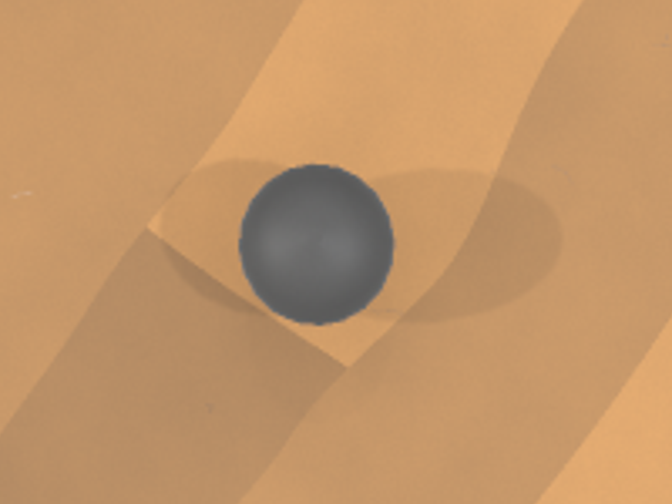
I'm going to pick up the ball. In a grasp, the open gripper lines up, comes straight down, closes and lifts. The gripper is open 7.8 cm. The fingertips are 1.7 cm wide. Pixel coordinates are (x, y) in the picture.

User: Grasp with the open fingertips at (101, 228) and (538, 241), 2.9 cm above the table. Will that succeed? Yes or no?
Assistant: No
